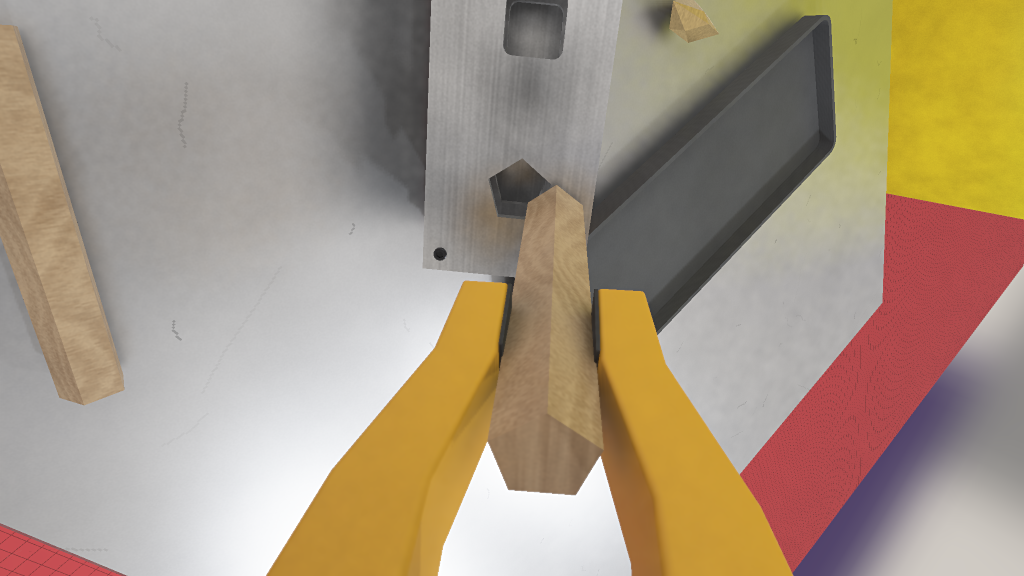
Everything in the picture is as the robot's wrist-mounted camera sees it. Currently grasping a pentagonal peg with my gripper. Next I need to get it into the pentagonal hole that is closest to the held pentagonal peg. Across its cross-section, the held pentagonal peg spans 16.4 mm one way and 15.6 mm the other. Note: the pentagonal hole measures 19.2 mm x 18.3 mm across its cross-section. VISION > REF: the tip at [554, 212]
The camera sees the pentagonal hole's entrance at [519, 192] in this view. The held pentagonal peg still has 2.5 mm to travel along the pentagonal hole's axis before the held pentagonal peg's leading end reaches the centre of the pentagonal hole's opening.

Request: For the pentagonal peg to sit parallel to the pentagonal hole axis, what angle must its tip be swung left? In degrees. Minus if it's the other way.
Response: 3

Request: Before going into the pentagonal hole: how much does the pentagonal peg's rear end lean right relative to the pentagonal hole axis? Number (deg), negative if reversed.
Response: -3

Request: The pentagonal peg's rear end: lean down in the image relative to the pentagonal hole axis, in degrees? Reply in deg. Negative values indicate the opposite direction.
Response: 8

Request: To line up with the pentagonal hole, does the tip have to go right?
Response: No

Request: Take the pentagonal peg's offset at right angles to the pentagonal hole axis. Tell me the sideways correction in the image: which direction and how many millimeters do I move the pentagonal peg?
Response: Left, 10.8 mm

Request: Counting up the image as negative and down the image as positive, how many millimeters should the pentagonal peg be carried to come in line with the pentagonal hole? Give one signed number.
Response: -5.5 mm

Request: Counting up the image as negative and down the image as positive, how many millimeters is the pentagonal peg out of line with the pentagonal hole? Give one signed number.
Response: +5.5 mm

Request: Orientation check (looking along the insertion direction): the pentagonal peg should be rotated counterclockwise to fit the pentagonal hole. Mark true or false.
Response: False

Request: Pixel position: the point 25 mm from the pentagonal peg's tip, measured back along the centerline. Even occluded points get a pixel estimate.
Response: [553, 246]

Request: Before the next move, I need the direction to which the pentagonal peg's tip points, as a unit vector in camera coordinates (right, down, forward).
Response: [0.08, -0.49, 0.87]

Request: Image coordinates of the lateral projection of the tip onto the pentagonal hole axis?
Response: [518, 193]

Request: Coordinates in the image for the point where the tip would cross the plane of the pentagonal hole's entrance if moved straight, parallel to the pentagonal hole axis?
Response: [554, 210]
